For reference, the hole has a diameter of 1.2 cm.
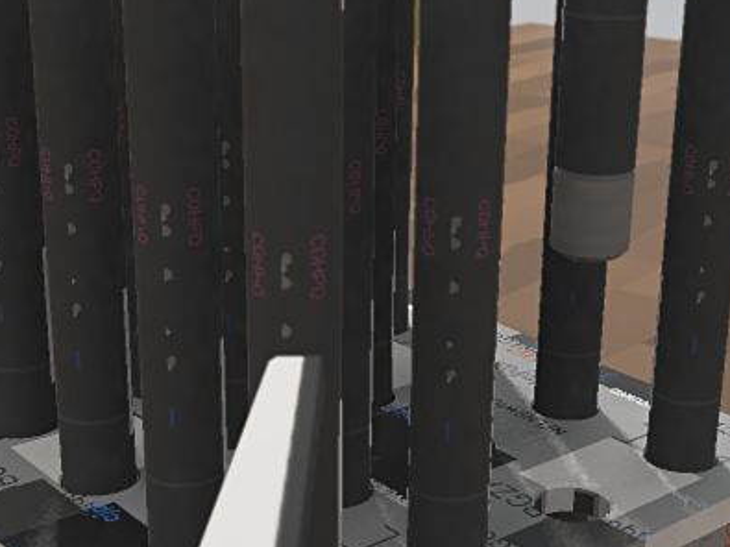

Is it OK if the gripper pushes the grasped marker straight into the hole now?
Yes. It's lined up and straight, so slide it straight in.
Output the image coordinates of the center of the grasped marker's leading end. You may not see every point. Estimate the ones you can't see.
(589, 251)
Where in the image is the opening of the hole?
(572, 502)
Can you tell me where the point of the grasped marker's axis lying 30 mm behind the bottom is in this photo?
(602, 45)
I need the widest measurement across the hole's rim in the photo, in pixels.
77 px
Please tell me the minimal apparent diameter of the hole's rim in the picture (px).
35 px
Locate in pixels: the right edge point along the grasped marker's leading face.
(621, 253)
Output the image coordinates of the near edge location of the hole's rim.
(571, 520)
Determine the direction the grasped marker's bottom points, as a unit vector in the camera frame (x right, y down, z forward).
[-0.02, 0.93, 0.36]
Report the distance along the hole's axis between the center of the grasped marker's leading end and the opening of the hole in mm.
41 mm
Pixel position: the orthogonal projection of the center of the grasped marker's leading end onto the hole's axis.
(589, 251)
